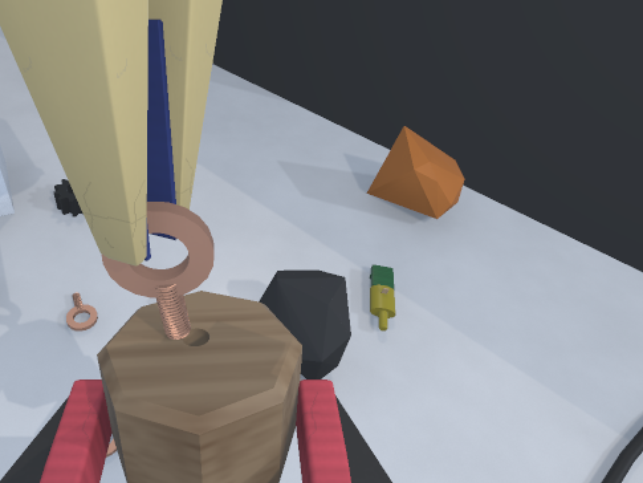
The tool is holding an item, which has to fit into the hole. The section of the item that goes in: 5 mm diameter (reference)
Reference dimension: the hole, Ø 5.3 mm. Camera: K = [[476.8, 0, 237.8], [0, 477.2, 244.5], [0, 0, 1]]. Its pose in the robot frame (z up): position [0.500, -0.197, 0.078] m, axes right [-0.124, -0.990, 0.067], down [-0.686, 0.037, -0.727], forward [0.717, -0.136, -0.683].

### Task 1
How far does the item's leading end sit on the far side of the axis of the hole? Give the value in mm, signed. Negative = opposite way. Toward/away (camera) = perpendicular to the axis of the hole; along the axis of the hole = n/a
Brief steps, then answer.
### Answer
Tip at (178, 330), hole at (195, 337)
Gap along the axis ≈ 1.0 mm
Pushed straight in, it lands at (178, 334)
Its miss has a component of 4.1 px to the far side
Scale that way ≈ 3.35 px/mm
Offset = 4.1 / 3.35 = 1.2 mm
Final answer: +1.2

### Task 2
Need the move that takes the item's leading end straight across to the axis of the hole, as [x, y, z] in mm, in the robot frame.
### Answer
[-1.2, -3.2, 0.4]

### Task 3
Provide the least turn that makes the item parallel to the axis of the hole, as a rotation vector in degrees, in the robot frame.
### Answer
[6, 9, -2]

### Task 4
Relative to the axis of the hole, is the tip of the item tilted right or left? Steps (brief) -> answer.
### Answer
Tip at (178, 330)
20 mm back along its center line: (158, 248)
If it were straight, that would be at (170, 237)
The difference has a component of 12.5 px left
At about 6.03 px/mm, that's 12.5 / 6.03 = 2.1 mm
Its tail end leans asin(2.1 / 20) = 6° that way, so its tip points right
Final answer: Right

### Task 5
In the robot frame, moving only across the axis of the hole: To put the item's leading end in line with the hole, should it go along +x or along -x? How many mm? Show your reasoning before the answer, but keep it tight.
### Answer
Move right ≈ 3.2 mm, along [0.01, -1.00, 0.04]
Move to the far side ≈ -1.2 mm, along [0.96, 0.00, -0.26]
x: 3.2 × 0.01 + -1.2 × 0.96 = -1.1 mm
Final answer: -x, 1.1 mm

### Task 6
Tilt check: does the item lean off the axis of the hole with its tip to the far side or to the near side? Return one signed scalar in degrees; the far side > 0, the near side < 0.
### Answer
+9

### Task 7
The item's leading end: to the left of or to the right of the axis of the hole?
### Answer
Left

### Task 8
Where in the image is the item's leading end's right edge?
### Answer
(190, 328)

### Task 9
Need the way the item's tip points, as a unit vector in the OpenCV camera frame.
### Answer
[0.09, 0.79, 0.61]

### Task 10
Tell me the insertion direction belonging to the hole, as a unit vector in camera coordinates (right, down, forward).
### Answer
[0.01, 0.88, 0.48]
